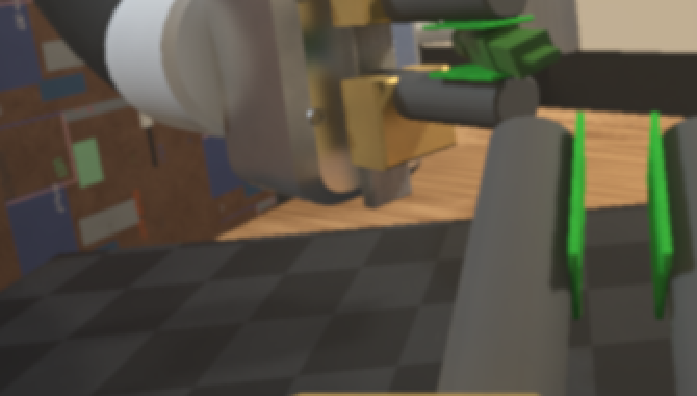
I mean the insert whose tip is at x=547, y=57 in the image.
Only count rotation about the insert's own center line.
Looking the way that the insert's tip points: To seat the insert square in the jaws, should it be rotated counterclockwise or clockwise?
Counterclockwise

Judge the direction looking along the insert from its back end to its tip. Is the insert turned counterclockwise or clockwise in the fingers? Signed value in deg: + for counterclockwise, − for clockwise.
-18.7
